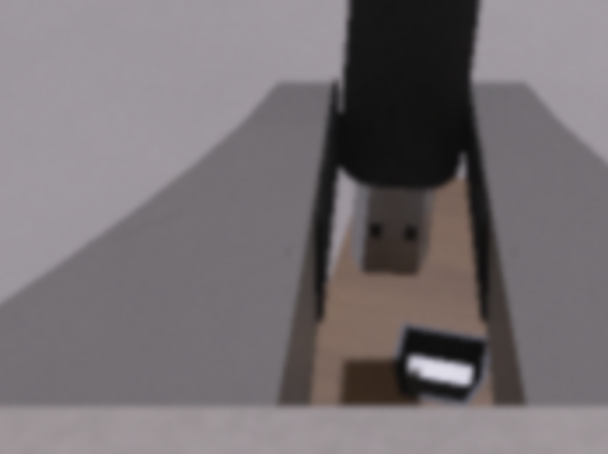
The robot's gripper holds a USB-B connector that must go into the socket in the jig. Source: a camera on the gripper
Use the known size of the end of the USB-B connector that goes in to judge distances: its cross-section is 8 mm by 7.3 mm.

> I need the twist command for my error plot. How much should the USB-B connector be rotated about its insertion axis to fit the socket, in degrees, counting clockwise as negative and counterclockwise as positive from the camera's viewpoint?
-11°

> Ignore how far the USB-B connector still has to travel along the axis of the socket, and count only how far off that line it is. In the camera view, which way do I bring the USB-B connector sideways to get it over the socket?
To the right

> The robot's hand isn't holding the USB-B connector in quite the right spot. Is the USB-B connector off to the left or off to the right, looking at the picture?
It's off to the left.

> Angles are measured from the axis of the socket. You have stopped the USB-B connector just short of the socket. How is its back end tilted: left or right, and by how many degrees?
Right, 3°

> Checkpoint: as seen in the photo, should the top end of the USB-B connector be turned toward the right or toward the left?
left

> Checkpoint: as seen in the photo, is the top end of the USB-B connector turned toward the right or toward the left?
right

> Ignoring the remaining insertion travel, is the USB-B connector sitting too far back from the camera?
Yes.
